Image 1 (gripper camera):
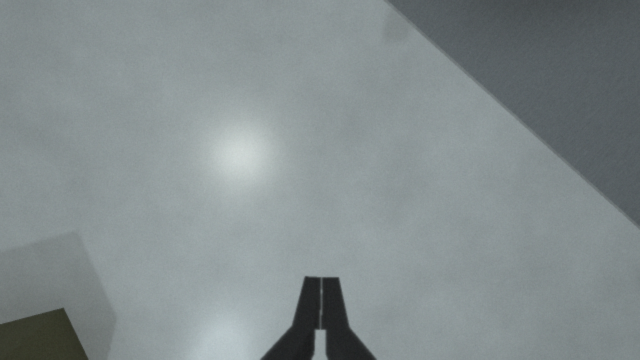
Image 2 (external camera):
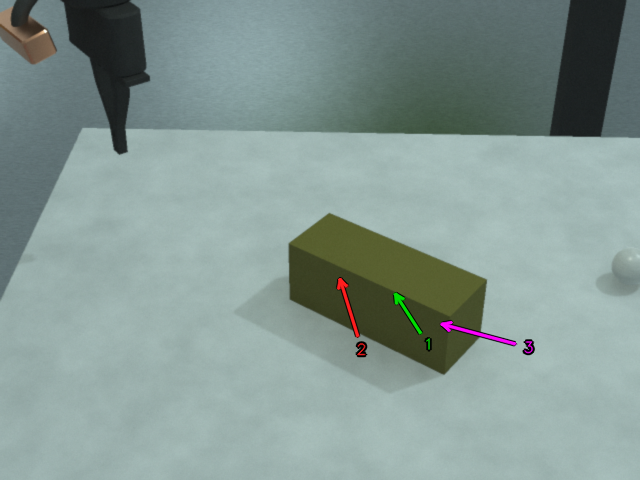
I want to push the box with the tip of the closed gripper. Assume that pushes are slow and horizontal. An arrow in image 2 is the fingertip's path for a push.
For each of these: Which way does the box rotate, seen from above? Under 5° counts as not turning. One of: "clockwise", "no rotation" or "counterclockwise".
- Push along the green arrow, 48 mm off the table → counterclockwise
